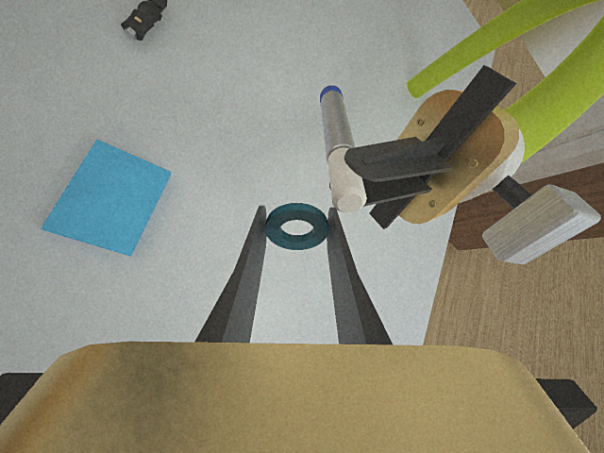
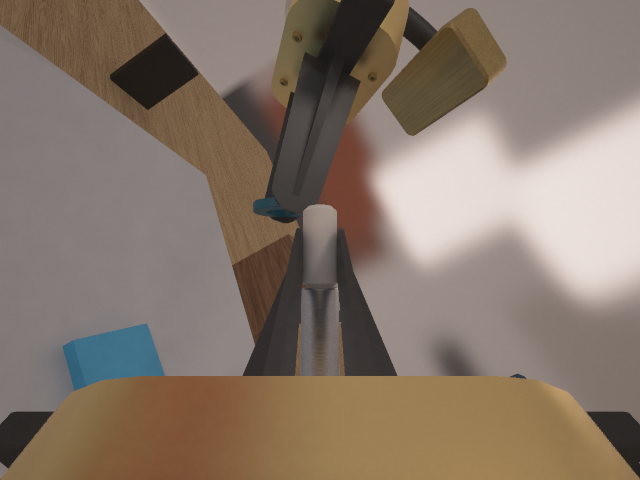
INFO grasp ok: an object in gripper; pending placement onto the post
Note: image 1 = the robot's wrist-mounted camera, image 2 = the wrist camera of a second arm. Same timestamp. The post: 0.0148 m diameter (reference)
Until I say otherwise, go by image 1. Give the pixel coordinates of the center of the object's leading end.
[297, 224]

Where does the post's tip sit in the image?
[349, 203]

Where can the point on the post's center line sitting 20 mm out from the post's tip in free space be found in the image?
[356, 239]

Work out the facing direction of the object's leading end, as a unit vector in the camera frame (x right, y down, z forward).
[0.00, -0.76, 0.65]

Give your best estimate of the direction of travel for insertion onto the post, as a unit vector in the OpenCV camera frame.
[0.00, -0.74, 0.68]

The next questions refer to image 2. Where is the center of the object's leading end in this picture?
[282, 212]

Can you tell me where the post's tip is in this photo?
[320, 207]

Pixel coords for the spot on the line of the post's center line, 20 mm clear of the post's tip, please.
[320, 163]

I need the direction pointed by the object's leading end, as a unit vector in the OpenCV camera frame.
[0.03, 1.00, -0.09]

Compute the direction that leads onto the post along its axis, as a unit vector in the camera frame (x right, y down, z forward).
[0.00, 0.99, -0.10]

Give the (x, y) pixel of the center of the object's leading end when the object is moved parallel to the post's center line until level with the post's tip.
[282, 214]

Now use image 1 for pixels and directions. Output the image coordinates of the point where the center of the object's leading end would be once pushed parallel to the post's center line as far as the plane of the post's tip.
[297, 222]

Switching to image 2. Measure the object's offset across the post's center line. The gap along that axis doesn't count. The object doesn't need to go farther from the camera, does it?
No, it doesn't.

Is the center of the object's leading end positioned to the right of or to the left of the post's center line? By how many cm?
left, 1.76 cm

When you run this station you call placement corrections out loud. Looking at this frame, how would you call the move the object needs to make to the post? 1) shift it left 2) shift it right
2

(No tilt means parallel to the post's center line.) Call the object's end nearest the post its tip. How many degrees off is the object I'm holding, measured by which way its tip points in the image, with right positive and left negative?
2°

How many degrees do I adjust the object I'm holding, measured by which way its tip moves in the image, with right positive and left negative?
-2°

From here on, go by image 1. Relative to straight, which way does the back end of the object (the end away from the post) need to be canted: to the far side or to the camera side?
Camera side

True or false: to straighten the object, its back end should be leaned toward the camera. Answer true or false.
true
